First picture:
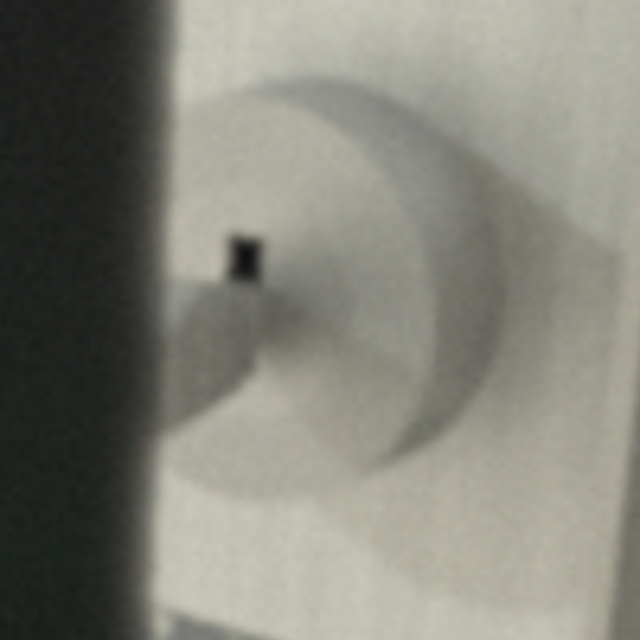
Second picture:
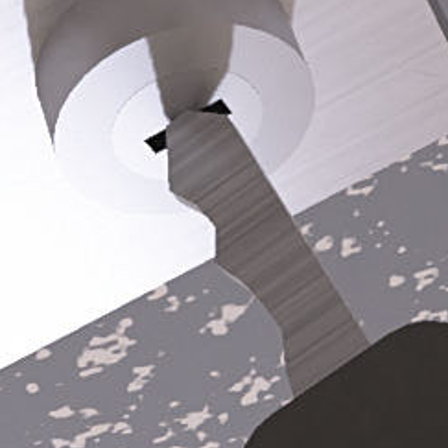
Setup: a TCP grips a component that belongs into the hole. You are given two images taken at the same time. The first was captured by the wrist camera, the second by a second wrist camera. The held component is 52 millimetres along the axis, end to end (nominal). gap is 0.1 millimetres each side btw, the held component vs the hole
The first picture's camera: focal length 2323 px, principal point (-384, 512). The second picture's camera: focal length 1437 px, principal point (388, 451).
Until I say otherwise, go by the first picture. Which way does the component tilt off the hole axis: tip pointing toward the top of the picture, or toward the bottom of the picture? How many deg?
up, 8°

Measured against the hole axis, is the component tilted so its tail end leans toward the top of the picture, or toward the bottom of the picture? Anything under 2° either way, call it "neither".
down

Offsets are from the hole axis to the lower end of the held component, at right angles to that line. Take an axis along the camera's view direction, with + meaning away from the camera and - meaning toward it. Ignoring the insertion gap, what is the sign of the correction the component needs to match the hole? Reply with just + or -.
+

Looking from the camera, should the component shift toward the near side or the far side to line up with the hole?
Far side

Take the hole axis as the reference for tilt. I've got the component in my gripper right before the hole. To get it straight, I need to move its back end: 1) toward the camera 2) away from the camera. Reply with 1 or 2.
1

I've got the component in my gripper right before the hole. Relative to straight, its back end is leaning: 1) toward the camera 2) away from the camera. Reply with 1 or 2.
2
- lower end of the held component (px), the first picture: (253, 303)
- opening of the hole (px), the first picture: (242, 303)
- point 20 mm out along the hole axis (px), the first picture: (25, 381)
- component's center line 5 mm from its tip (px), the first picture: (202, 335)
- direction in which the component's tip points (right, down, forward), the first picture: [0.71, -0.40, 0.58]
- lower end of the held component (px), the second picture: (182, 124)
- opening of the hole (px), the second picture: (187, 126)
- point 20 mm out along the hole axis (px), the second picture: (252, 305)
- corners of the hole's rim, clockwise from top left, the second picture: (142, 140), (221, 97), (232, 112), (155, 154)
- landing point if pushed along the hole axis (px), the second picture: (181, 122)
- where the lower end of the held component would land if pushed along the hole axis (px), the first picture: (256, 302)
